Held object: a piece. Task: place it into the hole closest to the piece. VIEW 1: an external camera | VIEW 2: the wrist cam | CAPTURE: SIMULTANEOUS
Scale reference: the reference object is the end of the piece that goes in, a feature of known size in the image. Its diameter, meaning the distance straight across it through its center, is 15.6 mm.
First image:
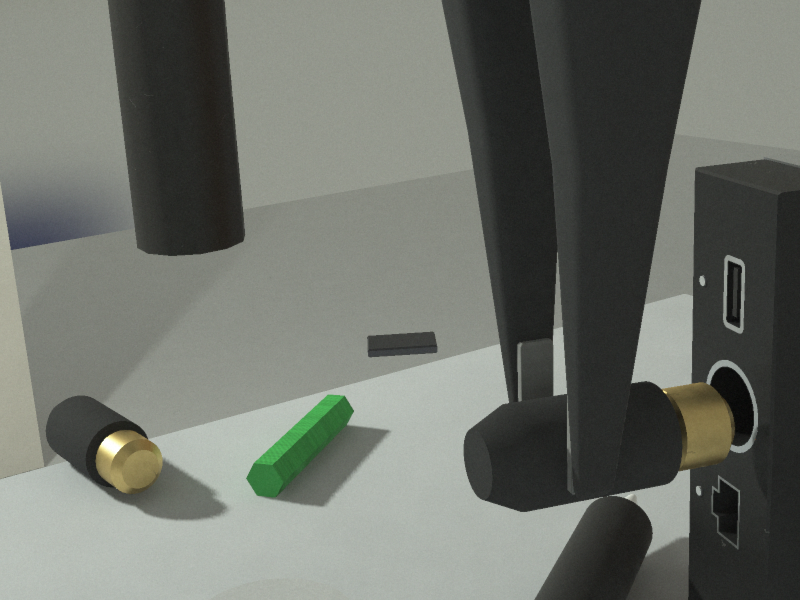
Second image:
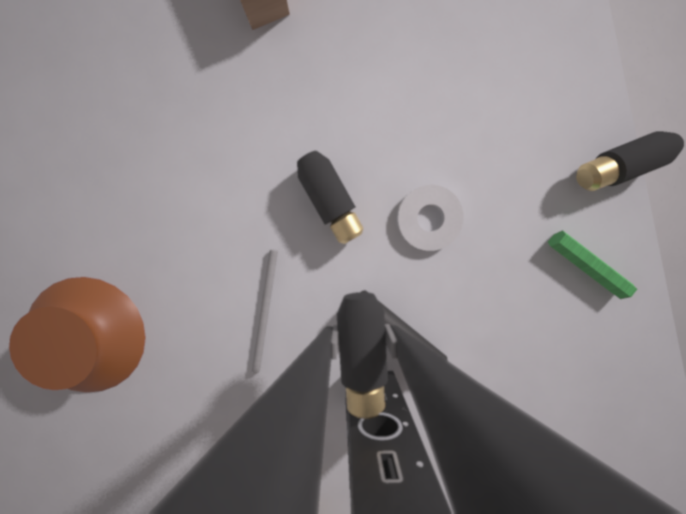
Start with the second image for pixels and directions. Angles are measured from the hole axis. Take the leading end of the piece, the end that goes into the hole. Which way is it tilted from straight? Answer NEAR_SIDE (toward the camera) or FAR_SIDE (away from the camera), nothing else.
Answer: FAR_SIDE

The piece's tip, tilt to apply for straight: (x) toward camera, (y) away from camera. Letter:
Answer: x

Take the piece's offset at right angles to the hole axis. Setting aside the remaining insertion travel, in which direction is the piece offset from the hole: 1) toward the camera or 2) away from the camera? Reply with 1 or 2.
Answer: 1

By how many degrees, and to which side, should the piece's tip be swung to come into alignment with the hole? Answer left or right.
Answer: 3 degrees, left

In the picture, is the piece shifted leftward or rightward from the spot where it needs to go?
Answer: It's shifted leftward.

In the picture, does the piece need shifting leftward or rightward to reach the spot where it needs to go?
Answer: It needs shifting rightward.

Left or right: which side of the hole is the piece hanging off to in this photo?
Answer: left
